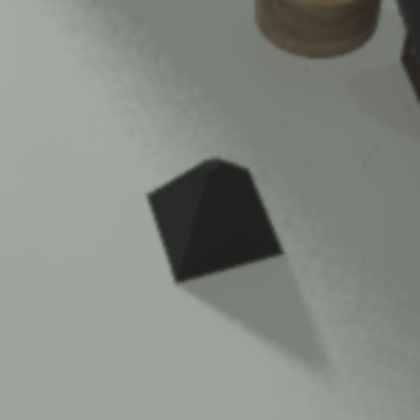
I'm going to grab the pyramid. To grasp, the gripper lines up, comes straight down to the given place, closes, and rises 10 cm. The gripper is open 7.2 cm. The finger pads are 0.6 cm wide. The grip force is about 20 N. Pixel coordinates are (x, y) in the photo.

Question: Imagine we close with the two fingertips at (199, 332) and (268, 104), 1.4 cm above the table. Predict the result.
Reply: It slips out of the fingers as they lift.
